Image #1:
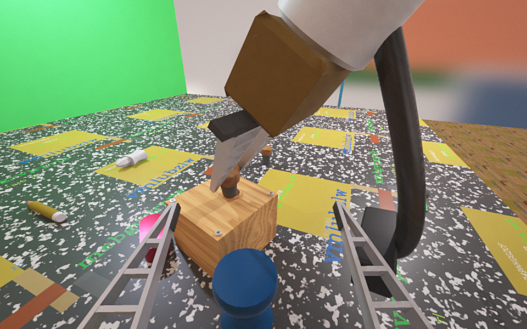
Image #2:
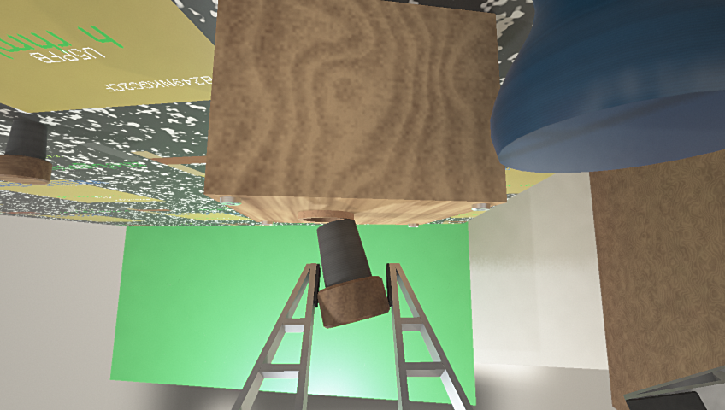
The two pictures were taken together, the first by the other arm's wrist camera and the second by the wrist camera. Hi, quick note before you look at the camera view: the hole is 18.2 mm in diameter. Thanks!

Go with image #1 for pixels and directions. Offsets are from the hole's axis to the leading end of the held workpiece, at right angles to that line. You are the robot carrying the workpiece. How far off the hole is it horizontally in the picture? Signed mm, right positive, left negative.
-2 mm
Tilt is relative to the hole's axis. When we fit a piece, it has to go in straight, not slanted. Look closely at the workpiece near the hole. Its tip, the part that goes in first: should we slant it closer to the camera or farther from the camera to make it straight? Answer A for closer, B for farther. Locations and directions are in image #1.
A
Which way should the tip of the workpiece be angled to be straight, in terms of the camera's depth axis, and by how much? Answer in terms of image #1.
Toward the camera, 17°
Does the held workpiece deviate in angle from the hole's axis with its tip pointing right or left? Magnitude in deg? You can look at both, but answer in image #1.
right, 2 degrees
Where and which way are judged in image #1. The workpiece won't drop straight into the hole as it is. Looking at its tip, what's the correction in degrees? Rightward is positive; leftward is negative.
-2°
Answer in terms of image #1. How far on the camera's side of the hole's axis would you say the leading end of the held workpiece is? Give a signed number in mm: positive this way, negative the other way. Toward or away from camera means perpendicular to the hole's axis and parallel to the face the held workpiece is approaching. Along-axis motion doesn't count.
4
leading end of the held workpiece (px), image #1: [229, 192]
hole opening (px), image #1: [231, 192]
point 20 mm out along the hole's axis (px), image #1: [230, 176]
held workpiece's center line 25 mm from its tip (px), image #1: [227, 177]
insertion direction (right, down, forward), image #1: [-0.01, 0.89, 0.46]
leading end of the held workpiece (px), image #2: [335, 226]
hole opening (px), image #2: [325, 220]
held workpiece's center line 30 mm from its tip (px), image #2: [354, 304]
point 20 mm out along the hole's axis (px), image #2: [324, 272]
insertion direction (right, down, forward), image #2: [0.00, -0.99, 0.14]
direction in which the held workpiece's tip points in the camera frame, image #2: [-0.24, -0.92, 0.30]
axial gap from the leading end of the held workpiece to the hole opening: 2 mm
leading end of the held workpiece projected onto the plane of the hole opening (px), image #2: [336, 219]
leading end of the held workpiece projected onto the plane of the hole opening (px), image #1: [230, 194]
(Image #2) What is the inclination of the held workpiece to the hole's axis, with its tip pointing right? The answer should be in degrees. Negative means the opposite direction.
-13
